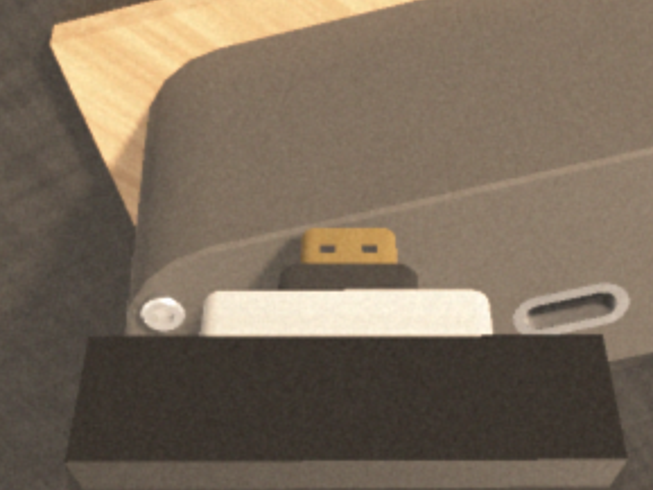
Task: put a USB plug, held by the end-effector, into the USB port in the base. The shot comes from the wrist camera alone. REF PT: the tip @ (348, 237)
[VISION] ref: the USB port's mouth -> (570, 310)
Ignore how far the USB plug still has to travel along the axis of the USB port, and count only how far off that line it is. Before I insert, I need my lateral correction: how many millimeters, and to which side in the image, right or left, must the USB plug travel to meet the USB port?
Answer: 19.2 mm, right

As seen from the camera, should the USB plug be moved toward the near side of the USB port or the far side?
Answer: far

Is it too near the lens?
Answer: Yes

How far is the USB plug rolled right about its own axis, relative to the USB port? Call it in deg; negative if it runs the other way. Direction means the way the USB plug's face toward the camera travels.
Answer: +14

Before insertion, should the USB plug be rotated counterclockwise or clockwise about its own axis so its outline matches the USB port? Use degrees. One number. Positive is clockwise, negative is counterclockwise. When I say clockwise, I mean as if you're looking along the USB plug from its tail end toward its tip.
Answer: -14

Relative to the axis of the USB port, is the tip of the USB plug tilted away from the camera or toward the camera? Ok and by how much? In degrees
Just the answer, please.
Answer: 3 degrees away
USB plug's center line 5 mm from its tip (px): (348, 272)
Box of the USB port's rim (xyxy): [524, 291, 617, 328]
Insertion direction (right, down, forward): [-0.05, -0.70, 0.71]
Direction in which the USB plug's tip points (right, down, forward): [-0.01, -0.67, 0.74]
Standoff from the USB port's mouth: 2.1 mm
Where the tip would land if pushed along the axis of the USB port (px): (347, 222)
